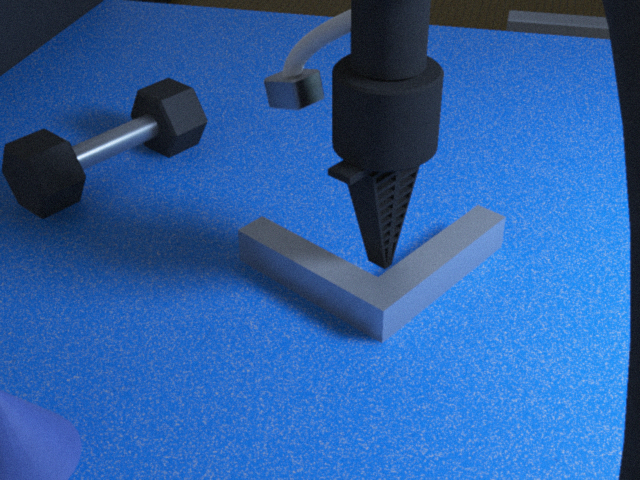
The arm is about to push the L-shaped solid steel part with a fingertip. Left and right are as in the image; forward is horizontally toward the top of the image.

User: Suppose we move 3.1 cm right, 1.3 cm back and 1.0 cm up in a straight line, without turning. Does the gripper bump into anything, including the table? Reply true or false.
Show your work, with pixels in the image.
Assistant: Path of the gripper's tip: [379, 262] to [421, 262]
Height above the table: 2.2 cm to 3.2 cm
After 1.0 cm, a finger hits the L-shaped solid steel part at [403, 259].
Answer: true
